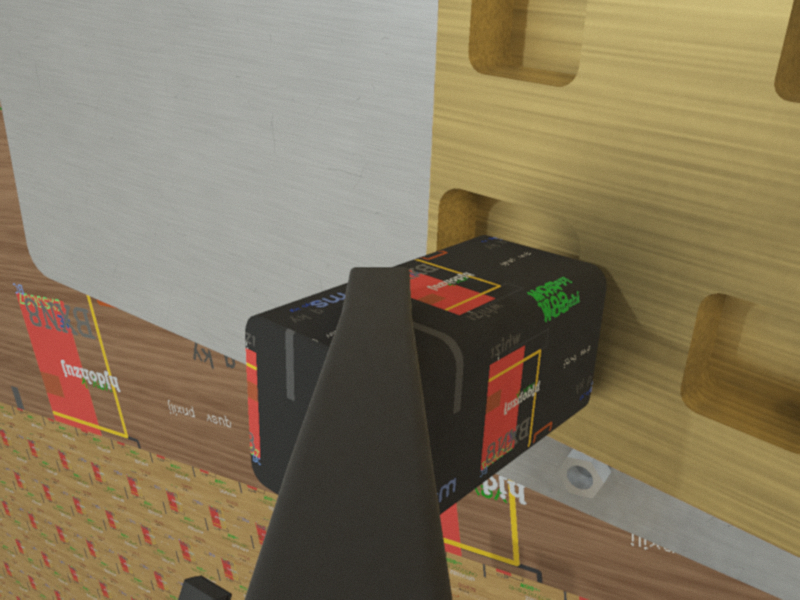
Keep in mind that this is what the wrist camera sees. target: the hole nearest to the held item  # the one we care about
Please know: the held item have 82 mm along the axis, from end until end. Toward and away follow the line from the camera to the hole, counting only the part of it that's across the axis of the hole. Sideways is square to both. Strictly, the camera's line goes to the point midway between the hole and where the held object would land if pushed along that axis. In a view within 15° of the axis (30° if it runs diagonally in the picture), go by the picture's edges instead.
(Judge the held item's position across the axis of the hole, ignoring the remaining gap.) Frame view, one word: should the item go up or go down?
up

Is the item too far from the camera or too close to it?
Too close to the camera, by 5.4 mm.

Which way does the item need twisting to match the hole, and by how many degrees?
Clockwise, 2°

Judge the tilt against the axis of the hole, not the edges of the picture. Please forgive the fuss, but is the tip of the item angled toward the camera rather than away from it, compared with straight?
No

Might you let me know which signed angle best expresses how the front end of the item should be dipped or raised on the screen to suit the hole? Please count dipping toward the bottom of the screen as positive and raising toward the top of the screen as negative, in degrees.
-2°
